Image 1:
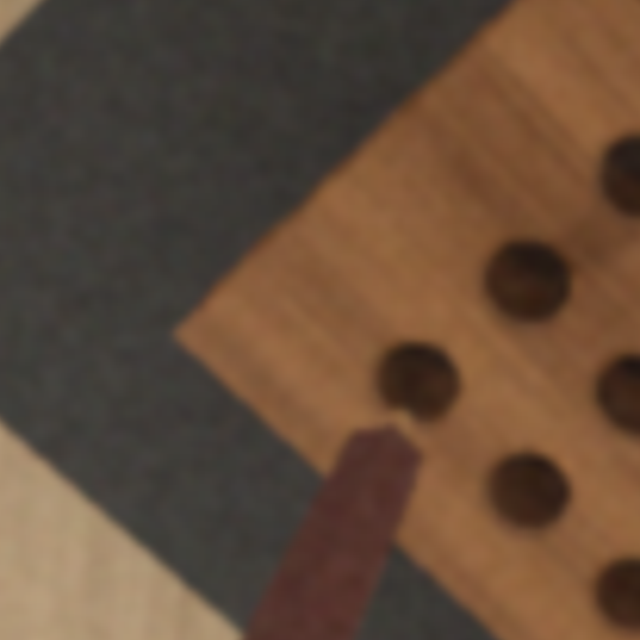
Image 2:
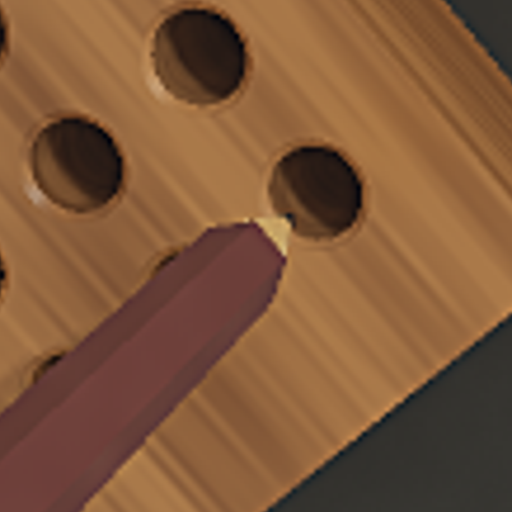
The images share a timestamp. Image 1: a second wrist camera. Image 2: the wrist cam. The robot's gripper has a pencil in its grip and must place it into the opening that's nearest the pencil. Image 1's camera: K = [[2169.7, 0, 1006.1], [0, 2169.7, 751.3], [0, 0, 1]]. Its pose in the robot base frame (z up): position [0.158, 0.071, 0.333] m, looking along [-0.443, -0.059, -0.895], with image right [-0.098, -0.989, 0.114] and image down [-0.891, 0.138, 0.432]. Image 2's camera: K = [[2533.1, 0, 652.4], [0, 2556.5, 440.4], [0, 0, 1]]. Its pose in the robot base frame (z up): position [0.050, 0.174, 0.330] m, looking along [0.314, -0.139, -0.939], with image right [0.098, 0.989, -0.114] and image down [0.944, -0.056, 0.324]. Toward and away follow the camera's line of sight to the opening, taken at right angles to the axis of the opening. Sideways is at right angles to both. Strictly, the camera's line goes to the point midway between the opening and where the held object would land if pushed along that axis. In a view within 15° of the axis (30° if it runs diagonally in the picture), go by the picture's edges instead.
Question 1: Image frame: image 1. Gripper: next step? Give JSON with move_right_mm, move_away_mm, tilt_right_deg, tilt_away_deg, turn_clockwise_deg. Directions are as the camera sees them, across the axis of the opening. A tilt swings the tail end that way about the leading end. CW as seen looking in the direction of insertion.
{"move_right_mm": -0.1, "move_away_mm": -0.2, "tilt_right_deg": 0, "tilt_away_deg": 0, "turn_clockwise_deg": 0}
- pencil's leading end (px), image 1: (406, 410)
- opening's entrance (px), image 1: (417, 384)
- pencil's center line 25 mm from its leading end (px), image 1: (368, 493)
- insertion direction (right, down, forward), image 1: [-0.11, -0.43, 0.89]
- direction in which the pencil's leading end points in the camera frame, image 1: [-0.11, -0.44, 0.89]
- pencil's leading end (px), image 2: (289, 217)
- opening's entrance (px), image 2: (313, 195)
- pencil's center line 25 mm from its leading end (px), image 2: (211, 294)
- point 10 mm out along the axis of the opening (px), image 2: (285, 222)
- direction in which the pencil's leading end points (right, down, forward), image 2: [0.11, -0.32, 0.94]
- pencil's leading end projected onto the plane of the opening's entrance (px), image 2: (313, 193)
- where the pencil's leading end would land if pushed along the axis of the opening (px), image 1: (417, 385)
